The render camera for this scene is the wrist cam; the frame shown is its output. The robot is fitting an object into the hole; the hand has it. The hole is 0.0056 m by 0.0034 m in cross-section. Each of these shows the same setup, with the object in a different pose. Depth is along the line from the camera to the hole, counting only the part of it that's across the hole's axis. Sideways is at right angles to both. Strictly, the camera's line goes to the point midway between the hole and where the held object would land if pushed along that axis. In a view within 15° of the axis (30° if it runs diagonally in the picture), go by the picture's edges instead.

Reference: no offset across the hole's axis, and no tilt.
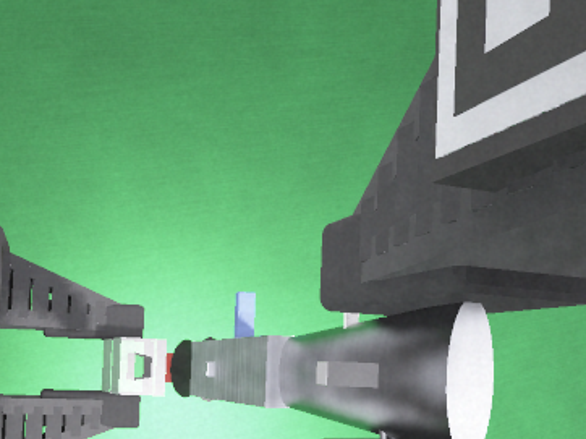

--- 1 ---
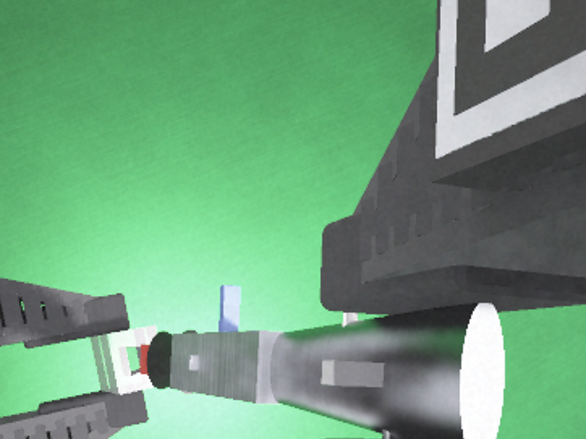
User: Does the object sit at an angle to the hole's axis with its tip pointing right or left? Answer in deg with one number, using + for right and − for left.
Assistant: -4
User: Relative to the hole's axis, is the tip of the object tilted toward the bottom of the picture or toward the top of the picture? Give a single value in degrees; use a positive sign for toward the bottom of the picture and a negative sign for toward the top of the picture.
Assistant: -1
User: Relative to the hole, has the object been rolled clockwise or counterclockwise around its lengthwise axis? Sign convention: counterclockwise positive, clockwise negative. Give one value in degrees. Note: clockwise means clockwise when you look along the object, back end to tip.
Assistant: -14
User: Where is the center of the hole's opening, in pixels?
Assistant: [137, 359]
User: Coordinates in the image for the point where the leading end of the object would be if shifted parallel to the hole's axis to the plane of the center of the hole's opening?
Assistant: [130, 359]
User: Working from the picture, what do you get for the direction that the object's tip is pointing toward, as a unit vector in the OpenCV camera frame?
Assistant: [-0.43, -0.01, 0.90]

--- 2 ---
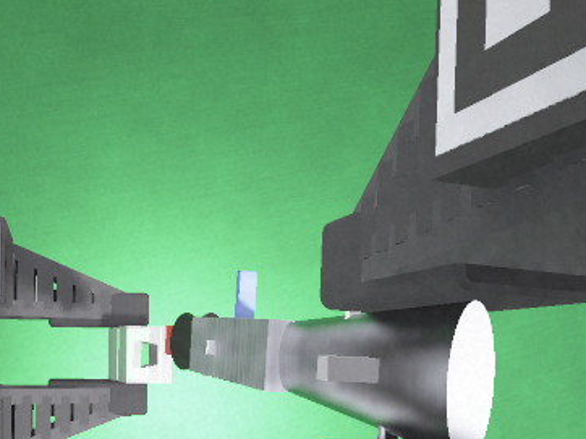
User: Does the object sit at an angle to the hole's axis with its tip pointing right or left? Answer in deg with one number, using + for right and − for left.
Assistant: 0
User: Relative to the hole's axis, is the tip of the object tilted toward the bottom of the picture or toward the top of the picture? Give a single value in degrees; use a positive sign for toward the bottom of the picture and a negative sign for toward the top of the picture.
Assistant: -3
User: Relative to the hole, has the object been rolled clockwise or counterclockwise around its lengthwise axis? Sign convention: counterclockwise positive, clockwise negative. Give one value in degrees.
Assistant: -2
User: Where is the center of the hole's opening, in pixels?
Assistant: [149, 354]
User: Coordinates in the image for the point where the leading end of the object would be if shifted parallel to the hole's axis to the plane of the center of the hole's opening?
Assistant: [142, 340]
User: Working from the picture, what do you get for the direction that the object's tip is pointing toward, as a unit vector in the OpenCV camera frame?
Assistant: [-0.37, -0.05, 0.93]

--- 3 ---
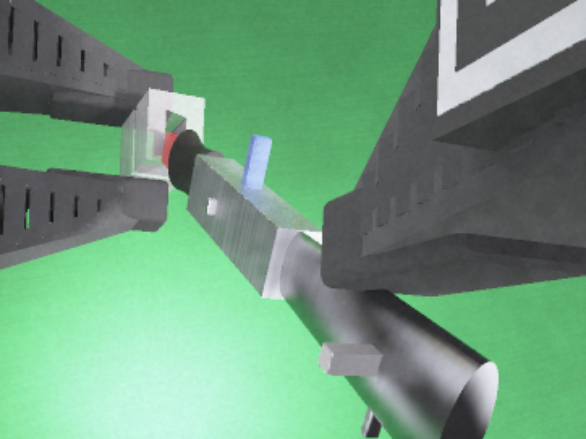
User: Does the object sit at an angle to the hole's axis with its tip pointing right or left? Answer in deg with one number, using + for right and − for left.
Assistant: -1
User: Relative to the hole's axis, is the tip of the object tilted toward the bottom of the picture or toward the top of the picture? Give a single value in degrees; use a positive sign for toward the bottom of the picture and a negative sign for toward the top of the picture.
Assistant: -27
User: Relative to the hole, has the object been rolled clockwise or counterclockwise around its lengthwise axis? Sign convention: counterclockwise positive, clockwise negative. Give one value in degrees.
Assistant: 0
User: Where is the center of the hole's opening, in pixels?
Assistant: [175, 128]
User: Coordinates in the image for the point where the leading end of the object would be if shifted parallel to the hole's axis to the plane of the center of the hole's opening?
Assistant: [169, 149]
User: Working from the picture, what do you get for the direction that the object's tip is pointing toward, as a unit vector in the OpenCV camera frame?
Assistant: [-0.36, -0.45, 0.82]

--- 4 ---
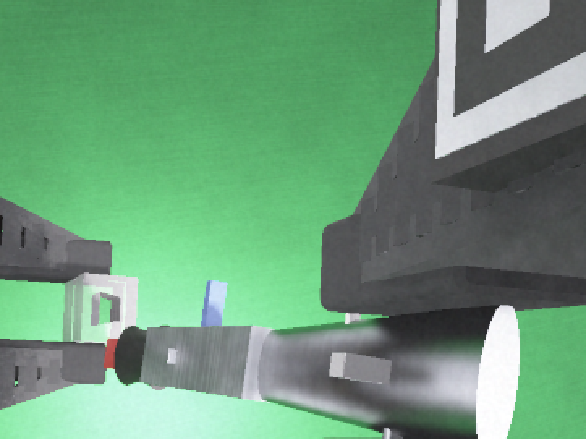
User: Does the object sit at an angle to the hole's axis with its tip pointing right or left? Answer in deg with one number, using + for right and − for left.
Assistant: -7
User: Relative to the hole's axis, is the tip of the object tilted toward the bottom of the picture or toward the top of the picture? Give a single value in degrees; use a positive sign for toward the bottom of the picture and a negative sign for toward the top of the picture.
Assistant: -1
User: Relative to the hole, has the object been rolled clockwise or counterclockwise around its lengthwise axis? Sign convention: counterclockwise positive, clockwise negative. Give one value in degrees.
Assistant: -5
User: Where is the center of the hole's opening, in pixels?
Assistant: [109, 308]
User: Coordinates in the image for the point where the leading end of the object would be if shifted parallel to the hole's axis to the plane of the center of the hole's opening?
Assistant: [106, 354]
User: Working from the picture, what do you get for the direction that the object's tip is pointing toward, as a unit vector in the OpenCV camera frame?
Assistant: [-0.50, -0.02, 0.86]

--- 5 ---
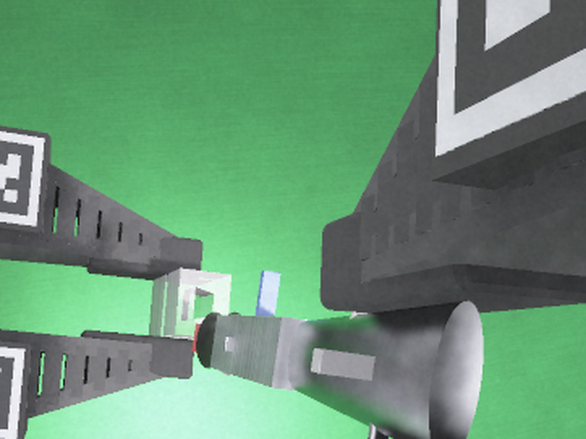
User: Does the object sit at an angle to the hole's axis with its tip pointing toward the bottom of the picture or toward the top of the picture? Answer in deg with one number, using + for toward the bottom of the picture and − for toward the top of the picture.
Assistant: -3
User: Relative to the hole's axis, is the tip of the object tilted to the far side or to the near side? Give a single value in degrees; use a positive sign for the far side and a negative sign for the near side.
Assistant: +5
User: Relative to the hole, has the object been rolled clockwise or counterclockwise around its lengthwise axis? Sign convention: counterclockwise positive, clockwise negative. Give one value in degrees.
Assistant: -3
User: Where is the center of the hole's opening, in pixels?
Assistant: [203, 304]
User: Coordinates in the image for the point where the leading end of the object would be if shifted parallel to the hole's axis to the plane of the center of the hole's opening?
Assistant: [199, 338]
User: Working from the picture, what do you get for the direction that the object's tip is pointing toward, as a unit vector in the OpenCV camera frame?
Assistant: [-0.30, -0.05, 0.95]

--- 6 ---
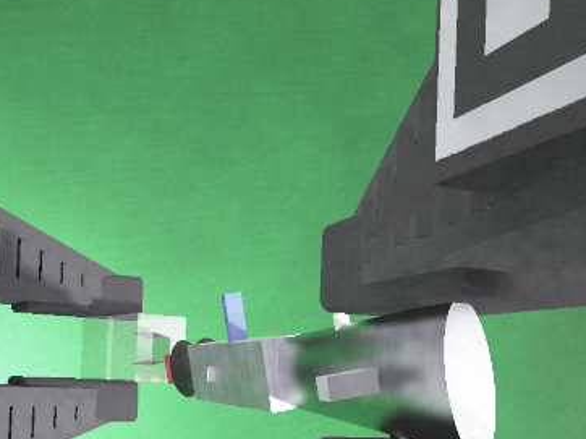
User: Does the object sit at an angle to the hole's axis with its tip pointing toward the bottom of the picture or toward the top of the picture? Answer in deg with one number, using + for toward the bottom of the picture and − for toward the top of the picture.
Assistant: 0
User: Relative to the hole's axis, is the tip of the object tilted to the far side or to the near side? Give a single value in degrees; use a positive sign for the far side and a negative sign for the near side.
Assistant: +16
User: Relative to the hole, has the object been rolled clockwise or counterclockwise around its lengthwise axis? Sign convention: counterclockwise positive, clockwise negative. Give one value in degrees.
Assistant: +11
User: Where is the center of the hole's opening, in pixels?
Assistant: [161, 348]
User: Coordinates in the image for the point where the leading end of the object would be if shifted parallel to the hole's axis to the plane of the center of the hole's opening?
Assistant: [170, 368]
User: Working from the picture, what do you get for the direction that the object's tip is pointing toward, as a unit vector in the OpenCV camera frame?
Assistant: [-0.37, 0.01, 0.93]

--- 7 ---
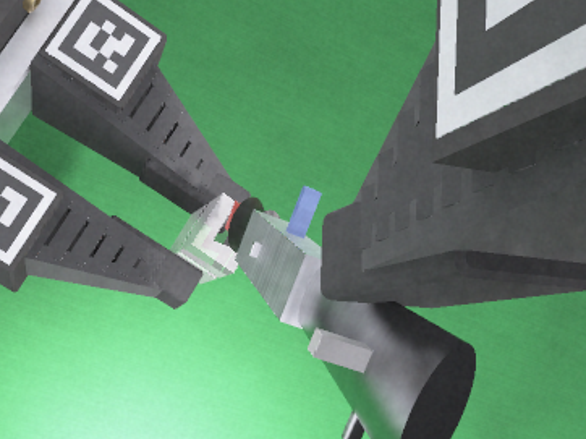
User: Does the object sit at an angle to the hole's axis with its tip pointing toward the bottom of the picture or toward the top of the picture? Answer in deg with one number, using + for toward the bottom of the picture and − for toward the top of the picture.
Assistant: -13
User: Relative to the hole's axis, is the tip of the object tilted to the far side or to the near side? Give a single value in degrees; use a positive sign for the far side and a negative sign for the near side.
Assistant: +17
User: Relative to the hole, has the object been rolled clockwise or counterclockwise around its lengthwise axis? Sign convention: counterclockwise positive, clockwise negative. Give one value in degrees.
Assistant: +16
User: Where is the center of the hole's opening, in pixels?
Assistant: [228, 233]
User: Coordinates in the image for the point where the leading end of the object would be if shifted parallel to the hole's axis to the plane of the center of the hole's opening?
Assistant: [219, 226]
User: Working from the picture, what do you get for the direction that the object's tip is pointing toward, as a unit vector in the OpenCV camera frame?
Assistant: [-0.21, -0.32, 0.92]
